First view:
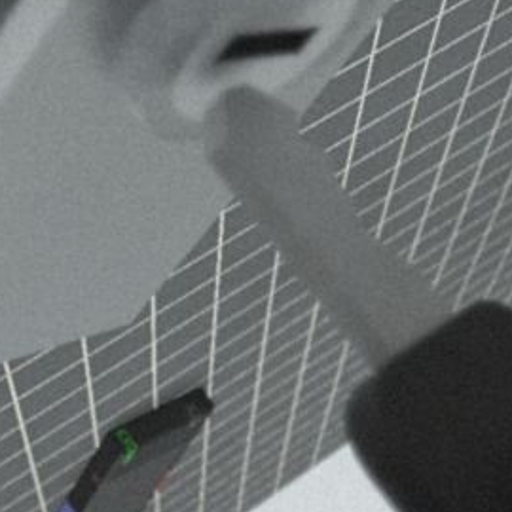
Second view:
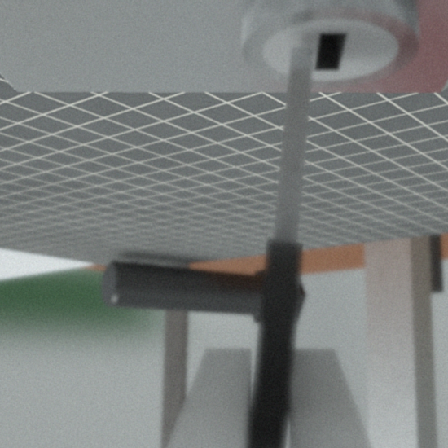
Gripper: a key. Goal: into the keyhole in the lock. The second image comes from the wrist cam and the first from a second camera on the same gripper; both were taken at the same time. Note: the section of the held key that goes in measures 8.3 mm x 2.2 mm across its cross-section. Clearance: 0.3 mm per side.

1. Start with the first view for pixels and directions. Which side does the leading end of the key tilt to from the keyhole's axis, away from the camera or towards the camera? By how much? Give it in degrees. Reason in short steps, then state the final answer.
If it were straight, the key would be seen about 68° from end-on
It's seen about 76° from end-on
Its back end leans 76 - 68 = 8° away from the camera, so its leading end points towards the camera
Final answer: towards, 8°

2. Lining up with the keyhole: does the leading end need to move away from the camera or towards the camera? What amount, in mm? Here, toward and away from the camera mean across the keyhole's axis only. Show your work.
The first view: leading end at (224, 96), keyhole at (267, 44)
The second view: leading end at (302, 51), keyhole at (329, 52)
Let g be the gap along the axis, d the offset away from the first view's camera, and s the offset to the right in the first view
s ≈ -4.2 mm
In the first view it looks 0.9 mm out along the axis: 0.92 g + 0.39 d + 0.01 s = 0.9
In the second view it looks -2.8 mm across the axis (right is positive): -0.63 d + 0.78 s = -2.8
Solving: g = 1.3 mm, d = -0.8 mm
Final answer: away, 0.8 mm
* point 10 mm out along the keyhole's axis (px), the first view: (361, 161)
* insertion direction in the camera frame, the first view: [-0.63, -0.76, 0.16]
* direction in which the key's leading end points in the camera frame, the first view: [-0.62, -0.79, 0.01]
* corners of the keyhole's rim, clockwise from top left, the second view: (319, 32), (347, 32), (339, 70), (314, 70)
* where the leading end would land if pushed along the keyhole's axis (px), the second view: (302, 39)
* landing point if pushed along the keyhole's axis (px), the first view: (212, 80)

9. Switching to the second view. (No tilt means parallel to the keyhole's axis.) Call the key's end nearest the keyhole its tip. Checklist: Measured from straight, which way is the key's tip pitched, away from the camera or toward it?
The tip is pitched 7° toward the camera.

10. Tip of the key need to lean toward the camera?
No
